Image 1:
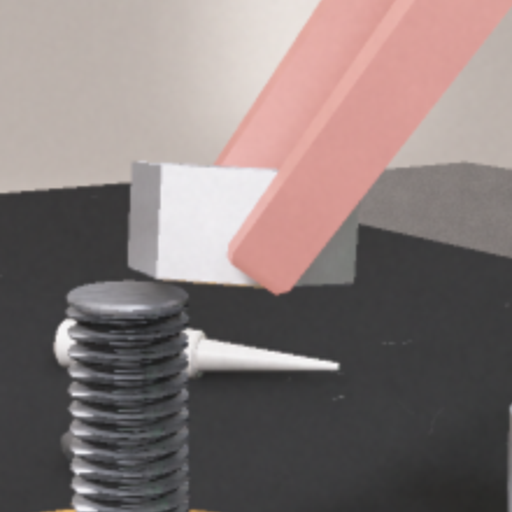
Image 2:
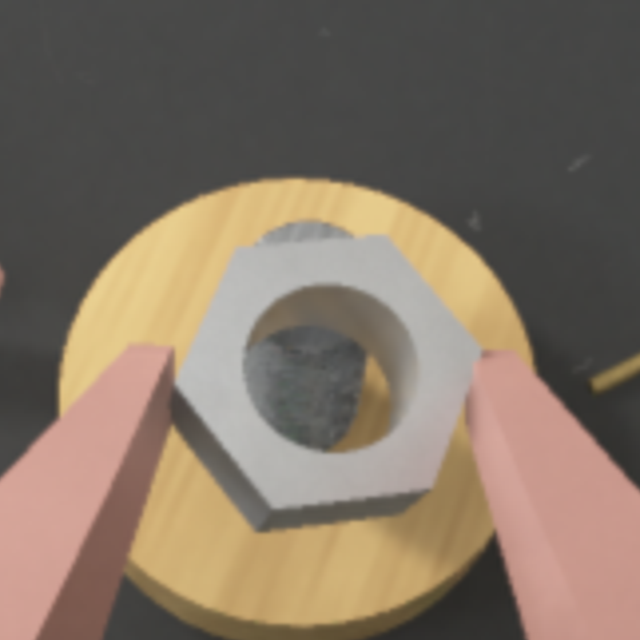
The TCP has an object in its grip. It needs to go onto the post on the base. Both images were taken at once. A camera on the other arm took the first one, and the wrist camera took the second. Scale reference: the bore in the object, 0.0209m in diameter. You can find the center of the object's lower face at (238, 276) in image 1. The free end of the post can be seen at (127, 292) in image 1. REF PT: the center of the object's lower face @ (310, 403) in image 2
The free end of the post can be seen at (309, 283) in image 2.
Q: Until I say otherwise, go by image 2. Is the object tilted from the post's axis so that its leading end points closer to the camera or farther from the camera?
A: farther
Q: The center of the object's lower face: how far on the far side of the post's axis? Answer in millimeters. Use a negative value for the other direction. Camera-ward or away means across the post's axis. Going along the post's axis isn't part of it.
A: -17.7
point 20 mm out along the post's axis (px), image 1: (125, 166)
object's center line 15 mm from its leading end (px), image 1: (244, 181)
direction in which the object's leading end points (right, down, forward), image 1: [-0.06, 0.98, 0.17]
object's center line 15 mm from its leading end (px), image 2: (329, 371)
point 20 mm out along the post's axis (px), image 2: (316, 219)
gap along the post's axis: 2.3 mm
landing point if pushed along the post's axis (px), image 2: (309, 408)
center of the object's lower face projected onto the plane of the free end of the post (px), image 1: (238, 290)
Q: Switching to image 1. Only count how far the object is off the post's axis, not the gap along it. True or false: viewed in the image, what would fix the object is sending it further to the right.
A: False
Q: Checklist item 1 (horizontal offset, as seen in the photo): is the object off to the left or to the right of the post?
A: Right
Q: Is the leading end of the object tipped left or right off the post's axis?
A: left
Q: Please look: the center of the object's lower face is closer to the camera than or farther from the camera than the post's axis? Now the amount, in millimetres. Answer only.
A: farther, 2.0 mm
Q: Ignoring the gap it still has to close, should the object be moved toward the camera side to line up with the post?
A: Yes
